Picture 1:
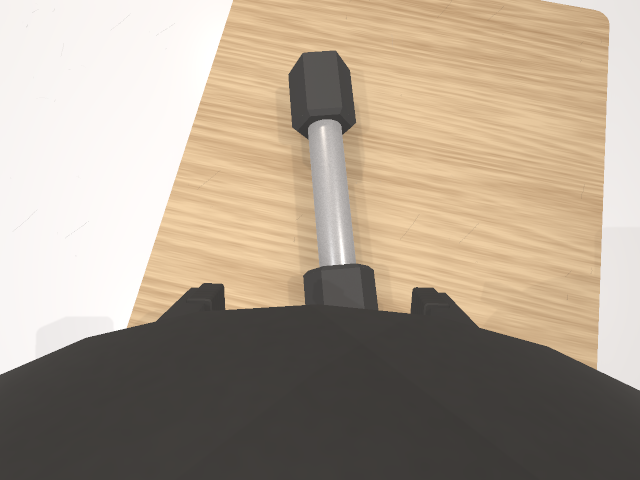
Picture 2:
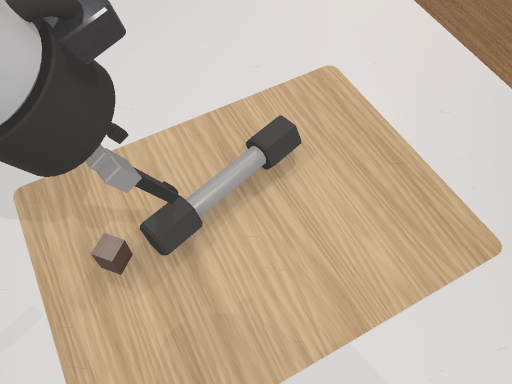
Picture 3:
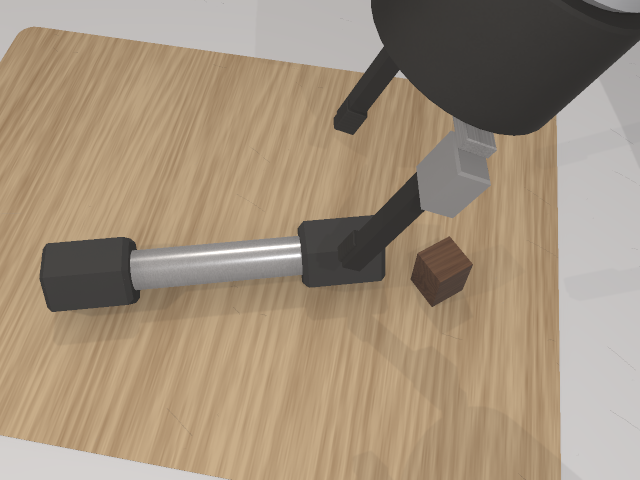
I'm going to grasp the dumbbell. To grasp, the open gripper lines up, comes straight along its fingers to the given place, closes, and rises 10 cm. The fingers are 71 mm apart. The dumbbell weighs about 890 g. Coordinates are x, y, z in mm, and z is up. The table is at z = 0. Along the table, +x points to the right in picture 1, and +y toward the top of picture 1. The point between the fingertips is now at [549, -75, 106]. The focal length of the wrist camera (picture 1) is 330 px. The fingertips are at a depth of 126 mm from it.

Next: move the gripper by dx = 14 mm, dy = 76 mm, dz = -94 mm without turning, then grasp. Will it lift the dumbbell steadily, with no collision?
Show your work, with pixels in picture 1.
Open fingertips: [287, 194] and [387, 196]
Their height above the table: 12 mm
Way in: clear.
The fingers overlap it by 24 mm from their tips.
Width at the pads: 24 mm
Once gripped, the pads press on it about 5° from head-on.
Weight: about 890 g
Center of mass: [331, 195]
The pads can hold that.
Answer: Yes.

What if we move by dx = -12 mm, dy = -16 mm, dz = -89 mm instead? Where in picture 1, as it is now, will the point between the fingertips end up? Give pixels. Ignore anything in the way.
[299, 330]

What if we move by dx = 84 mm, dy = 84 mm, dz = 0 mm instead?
[510, 104]

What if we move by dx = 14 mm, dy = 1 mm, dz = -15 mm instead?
[350, 297]

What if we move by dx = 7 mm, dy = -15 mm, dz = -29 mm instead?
[332, 334]

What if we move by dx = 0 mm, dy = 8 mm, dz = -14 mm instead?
[317, 282]

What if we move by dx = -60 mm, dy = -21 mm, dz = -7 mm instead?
[164, 354]

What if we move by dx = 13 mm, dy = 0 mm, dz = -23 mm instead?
[347, 300]

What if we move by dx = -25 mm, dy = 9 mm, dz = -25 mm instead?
[264, 281]
